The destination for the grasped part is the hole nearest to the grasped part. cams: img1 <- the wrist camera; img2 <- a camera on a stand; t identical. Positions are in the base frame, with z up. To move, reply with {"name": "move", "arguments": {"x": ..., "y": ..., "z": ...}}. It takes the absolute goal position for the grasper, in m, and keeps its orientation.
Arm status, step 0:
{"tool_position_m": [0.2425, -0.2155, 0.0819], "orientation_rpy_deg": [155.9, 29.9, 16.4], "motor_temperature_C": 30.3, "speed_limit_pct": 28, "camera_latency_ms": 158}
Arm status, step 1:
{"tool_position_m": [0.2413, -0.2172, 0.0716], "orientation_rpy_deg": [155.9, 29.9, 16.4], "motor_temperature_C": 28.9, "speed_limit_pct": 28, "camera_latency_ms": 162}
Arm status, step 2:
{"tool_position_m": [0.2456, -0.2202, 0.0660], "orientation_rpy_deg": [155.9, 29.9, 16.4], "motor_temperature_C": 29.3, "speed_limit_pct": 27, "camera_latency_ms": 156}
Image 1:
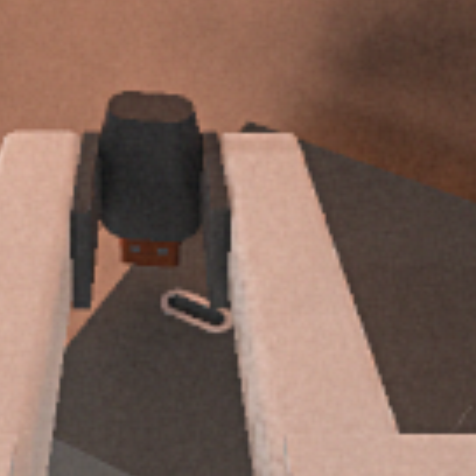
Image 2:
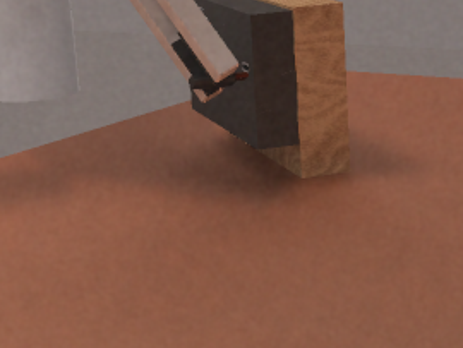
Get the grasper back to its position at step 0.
{"name": "move", "arguments": {"x": 0.2425, "y": -0.2155, "z": 0.0819}}
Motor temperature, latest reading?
29.3 C
